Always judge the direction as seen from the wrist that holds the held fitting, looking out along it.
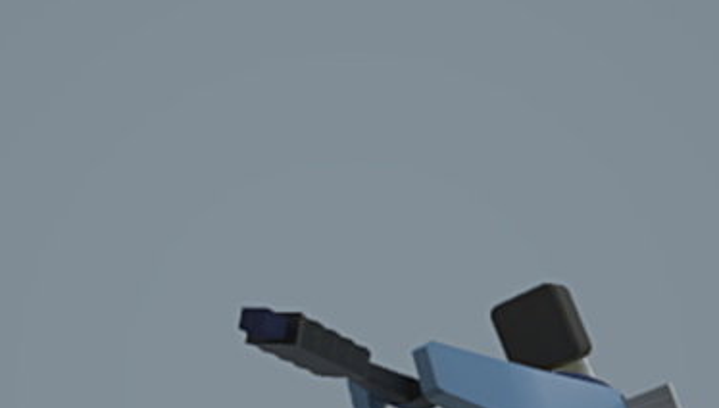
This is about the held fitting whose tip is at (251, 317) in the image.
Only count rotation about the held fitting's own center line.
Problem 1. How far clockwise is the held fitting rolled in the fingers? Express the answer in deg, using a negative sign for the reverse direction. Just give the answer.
-25
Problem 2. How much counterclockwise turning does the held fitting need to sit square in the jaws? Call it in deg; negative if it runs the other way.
-25
